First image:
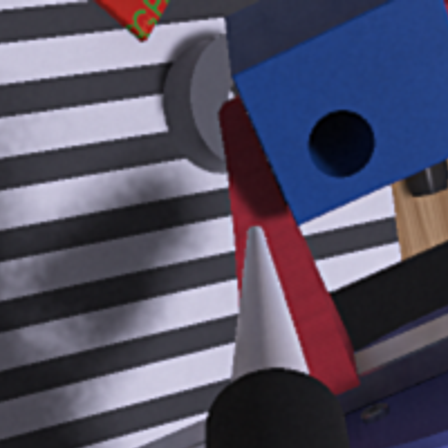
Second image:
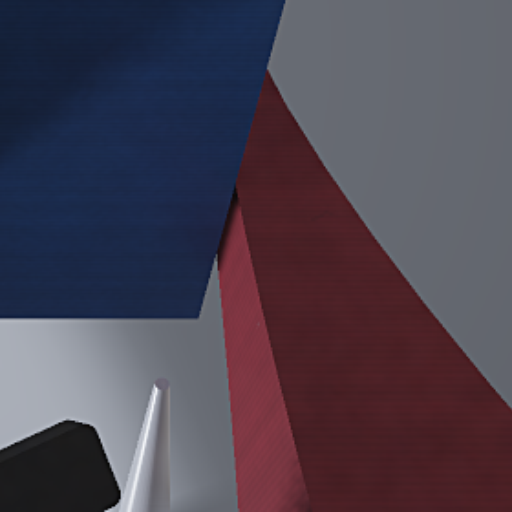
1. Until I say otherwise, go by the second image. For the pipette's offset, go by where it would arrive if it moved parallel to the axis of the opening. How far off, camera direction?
8.3 mm too far from the camera.

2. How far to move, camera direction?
8.3 mm toward the camera.

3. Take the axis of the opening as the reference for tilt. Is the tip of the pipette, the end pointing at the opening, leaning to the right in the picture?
No

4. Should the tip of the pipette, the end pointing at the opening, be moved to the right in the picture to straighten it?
Yes

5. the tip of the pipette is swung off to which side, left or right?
left

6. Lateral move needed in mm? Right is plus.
-12.8 mm

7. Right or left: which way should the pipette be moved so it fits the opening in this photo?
left

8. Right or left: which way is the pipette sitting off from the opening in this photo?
right

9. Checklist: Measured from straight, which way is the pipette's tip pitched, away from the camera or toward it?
The tip is pitched 4° away from the camera.

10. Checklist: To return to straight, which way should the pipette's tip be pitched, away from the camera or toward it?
The tip should be pitched 4° toward the camera.
